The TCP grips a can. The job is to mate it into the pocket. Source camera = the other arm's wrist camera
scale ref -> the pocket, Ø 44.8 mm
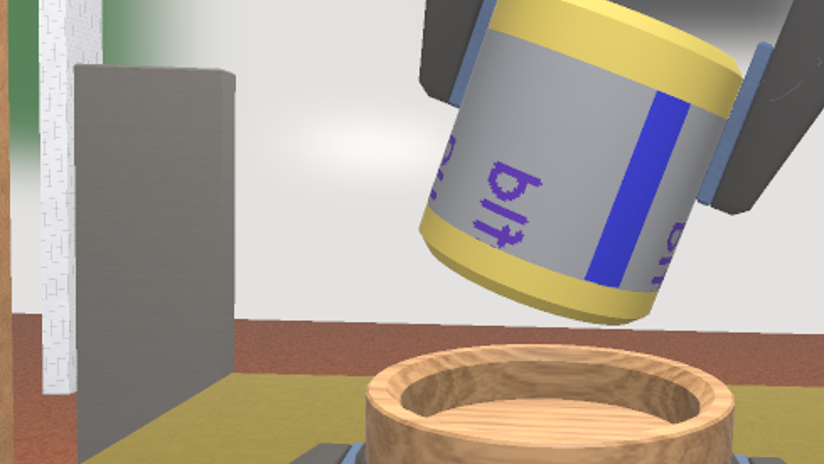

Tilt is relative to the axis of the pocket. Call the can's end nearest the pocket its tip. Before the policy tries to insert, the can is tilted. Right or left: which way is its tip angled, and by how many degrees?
Left, 18 degrees
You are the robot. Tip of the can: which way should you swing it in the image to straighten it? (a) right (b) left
a
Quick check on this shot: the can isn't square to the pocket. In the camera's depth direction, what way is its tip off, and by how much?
Away from the camera, 5°
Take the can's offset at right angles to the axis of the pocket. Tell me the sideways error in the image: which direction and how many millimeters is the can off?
Left, 3.5 mm
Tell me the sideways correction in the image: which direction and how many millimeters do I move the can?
Right, 3.5 mm
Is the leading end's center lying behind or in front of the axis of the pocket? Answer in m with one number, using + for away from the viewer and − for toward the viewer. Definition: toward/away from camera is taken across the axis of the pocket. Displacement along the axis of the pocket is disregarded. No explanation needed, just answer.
0.0032
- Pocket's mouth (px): [551, 383]
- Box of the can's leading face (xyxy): [428, 236, 632, 325]
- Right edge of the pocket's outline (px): [698, 387]
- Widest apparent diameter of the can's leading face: 218 px
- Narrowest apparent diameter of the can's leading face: 49 px
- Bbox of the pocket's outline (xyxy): [401, 349, 701, 431]
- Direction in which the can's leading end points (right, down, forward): [-0.35, 0.92, 0.16]
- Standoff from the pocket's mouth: 0.0154 m
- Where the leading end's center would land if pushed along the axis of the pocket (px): [529, 377]
